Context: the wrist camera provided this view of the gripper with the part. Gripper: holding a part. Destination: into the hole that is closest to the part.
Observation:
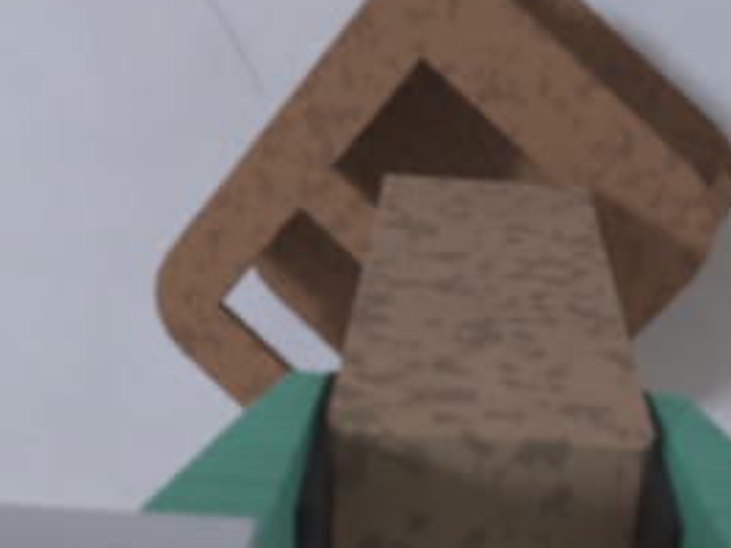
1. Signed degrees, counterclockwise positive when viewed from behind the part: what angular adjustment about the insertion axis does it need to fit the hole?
-36.1
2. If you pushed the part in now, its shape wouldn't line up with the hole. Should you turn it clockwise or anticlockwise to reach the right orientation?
Turn it clockwise.
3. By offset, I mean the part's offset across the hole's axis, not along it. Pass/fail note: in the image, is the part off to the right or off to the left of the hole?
Off to the right
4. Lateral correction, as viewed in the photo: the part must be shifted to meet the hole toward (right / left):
Left
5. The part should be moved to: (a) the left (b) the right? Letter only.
a
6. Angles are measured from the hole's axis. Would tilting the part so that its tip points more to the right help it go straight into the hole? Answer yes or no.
yes
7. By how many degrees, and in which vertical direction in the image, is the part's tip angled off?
3.9° up
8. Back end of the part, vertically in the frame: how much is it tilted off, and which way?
3.9°, down
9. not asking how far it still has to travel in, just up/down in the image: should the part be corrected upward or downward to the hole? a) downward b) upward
b
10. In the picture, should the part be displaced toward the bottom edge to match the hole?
No
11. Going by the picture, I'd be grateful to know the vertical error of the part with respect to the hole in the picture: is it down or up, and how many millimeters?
Down, 3.8 mm
